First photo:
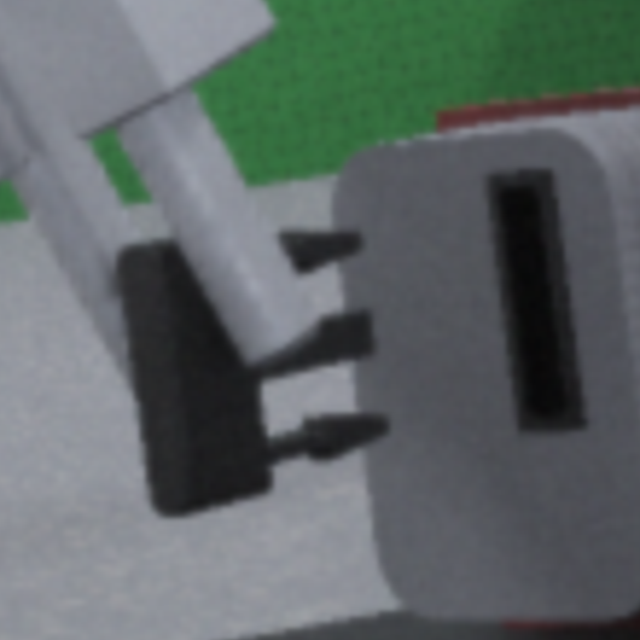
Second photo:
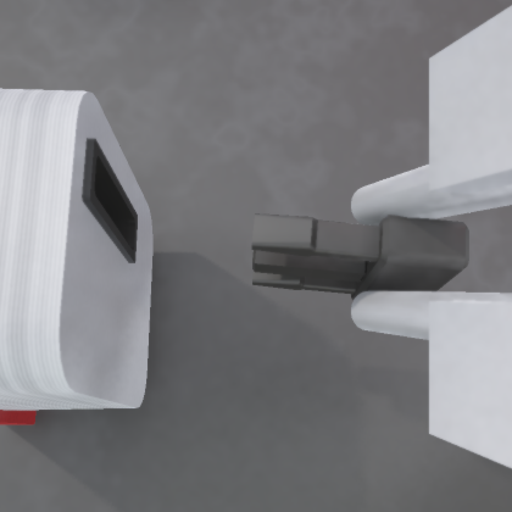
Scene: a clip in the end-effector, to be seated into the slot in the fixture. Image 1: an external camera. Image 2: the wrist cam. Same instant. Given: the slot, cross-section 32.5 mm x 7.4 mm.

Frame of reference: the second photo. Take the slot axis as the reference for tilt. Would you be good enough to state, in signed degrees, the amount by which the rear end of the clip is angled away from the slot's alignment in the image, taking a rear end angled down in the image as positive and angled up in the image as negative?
+5.3°

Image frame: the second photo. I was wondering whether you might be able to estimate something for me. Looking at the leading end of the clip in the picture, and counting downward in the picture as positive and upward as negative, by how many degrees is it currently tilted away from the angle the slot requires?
-5.3°

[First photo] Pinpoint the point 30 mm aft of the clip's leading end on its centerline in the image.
(192,371)

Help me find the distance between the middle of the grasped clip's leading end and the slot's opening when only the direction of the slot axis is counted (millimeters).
26 mm

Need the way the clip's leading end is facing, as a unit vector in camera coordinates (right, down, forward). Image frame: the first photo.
[0.67, -0.08, 0.74]

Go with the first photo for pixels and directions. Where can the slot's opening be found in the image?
(532,301)

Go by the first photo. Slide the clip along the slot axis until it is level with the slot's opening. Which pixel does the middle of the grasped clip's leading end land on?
(483,303)

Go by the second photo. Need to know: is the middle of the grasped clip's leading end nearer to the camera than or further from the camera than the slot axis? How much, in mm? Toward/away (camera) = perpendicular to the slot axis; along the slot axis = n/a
nearer, 3 mm

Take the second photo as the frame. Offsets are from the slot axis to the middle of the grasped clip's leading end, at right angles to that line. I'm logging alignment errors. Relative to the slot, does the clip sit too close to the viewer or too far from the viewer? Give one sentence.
It sits too close to the viewer.

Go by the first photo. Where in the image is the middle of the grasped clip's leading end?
(360,332)

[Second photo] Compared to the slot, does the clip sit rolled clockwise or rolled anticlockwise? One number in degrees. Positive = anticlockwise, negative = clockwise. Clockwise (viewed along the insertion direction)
+0.2

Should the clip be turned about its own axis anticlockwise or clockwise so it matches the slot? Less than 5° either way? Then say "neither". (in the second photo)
neither

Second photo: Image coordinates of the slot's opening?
(117,209)

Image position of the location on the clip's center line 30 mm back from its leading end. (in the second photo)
(405,267)

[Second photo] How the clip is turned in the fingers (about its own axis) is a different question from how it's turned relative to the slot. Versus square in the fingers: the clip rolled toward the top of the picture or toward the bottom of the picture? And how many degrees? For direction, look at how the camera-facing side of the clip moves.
up, 14.4°

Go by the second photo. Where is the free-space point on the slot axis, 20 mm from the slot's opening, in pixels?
(221,210)

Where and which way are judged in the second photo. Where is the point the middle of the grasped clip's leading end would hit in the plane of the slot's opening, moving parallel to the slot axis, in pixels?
(114,252)

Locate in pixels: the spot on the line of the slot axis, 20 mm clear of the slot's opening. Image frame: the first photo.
(440,324)

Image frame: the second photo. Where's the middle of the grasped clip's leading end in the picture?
(253,252)

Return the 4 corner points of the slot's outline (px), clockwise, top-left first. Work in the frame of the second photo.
(96,152), (135,220), (134,252), (93,193)

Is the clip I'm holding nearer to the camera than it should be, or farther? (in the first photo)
It's farther than it should be.

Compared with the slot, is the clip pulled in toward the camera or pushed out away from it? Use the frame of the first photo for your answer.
Pushed out
